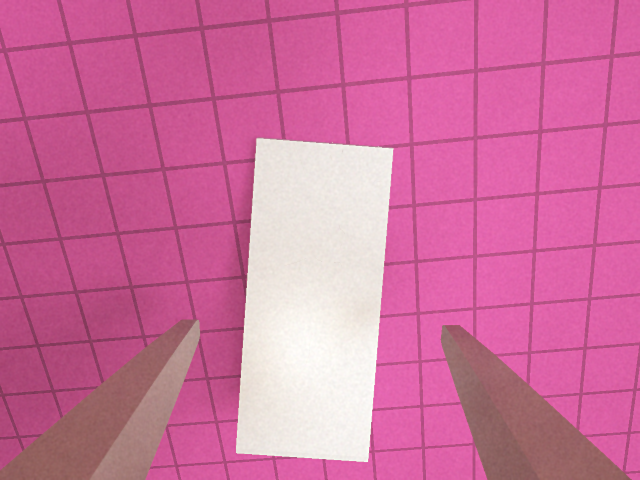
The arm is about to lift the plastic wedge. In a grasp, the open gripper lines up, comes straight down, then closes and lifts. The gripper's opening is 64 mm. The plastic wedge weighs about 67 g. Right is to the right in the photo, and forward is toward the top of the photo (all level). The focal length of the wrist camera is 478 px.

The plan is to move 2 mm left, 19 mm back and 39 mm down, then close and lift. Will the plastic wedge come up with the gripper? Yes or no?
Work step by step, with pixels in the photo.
Open fingertips: (225, 320) and (406, 324)
Their height above the table: 6 mm
Way in: clear.
The fingers overlap it by 16 mm from their tips.
Width at the pads: 43 mm
Once gripped, the pads press on it head-on.
Weight: about 67 g
Center of mass: (311, 330), 1 mm horizontally from the middle of where it's gripped
The pads can hold that.
Answer: Yes
